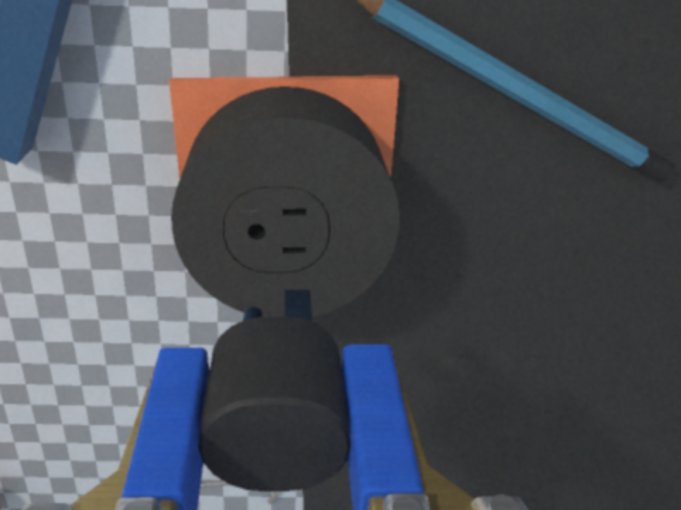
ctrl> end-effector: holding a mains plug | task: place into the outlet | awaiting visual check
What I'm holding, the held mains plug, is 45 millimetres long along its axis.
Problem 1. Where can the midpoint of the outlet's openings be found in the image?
[276, 231]
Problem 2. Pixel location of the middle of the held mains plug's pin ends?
[276, 313]
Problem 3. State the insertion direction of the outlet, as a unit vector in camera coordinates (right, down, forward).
[-0.01, -0.51, 0.86]
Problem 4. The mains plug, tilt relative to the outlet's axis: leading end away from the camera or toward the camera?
away
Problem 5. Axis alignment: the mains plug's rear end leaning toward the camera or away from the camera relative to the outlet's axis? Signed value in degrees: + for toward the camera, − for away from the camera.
2
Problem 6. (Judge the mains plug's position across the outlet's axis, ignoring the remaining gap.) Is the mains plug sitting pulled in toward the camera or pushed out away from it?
Pushed out away from the camera, 5 mm.
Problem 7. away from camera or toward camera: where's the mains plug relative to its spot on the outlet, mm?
away from camera, 5 mm
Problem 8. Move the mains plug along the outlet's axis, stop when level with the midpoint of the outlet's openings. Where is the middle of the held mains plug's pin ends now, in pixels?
[277, 246]
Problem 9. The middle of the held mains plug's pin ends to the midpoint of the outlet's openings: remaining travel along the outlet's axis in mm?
33 mm
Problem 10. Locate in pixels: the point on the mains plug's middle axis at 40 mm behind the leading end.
[274, 432]
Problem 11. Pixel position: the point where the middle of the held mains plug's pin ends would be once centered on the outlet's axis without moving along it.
[275, 296]
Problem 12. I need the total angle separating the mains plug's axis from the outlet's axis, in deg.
2 degrees
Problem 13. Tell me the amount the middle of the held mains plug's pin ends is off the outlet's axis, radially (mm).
5 mm
